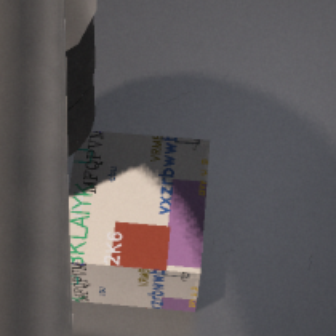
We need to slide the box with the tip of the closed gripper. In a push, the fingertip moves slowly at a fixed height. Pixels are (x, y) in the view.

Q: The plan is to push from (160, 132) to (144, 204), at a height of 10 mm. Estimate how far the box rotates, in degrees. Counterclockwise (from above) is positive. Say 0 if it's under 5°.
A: 0
